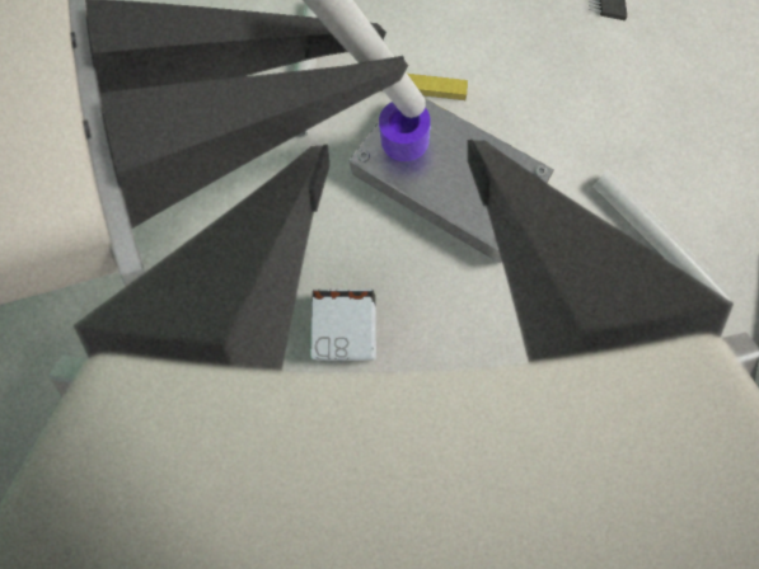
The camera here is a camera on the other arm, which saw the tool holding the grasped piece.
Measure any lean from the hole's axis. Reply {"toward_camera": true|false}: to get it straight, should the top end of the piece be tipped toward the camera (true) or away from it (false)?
{"toward_camera": false}

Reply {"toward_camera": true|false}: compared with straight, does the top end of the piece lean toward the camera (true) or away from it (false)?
{"toward_camera": true}

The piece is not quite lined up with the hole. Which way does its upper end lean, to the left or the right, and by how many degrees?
To the left, 17°

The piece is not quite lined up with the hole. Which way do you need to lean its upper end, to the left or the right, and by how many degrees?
To the right, 17°

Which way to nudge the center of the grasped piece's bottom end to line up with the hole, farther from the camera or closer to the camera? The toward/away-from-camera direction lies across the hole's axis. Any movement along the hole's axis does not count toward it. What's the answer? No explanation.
Closer

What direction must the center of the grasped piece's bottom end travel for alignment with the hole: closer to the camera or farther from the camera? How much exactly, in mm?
4 mm closer
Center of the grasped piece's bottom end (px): [412, 104]
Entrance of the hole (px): [404, 120]
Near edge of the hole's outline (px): [404, 132]
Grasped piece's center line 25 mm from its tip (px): [394, 82]
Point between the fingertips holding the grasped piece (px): [391, 51]
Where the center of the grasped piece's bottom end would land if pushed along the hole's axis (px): [412, 112]
